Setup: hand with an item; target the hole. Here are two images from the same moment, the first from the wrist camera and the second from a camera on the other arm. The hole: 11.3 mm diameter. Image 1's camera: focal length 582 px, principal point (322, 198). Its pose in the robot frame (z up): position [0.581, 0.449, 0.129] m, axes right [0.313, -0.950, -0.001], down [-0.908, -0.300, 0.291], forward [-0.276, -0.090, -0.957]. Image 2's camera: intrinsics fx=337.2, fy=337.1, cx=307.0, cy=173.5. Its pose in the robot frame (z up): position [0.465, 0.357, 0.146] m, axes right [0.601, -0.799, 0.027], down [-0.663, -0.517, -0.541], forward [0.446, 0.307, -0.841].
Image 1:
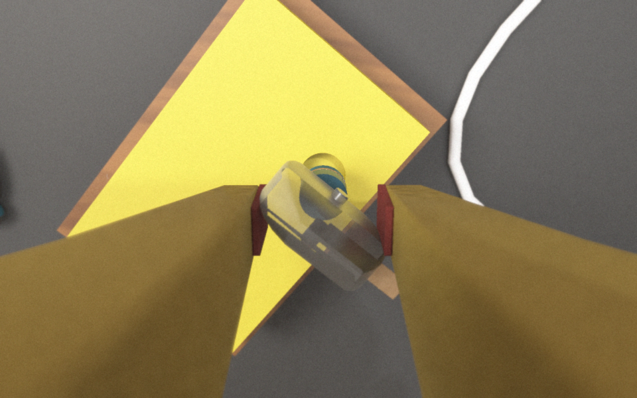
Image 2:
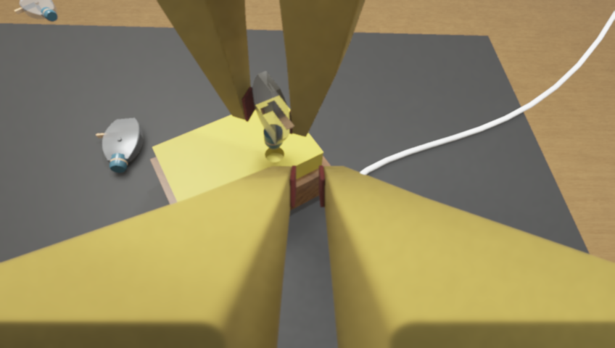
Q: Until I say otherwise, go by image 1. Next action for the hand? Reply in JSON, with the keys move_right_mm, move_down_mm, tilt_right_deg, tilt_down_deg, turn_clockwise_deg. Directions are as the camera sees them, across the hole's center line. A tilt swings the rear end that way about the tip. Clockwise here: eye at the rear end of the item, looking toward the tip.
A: {"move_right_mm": -0.1, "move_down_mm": 0.2, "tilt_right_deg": 0, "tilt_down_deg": 0, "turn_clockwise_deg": 0}
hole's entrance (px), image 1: (322, 175)
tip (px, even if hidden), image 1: (323, 185)
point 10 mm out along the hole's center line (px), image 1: (322, 186)
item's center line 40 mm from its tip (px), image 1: (323, 249)
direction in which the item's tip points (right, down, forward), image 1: [0.00, -0.28, 0.96]
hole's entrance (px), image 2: (274, 154)
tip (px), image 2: (274, 142)
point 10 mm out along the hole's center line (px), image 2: (273, 143)
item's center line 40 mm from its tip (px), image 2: (269, 86)
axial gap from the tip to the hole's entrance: 10.3 mm
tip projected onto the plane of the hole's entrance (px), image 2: (275, 153)
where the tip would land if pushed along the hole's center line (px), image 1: (323, 174)
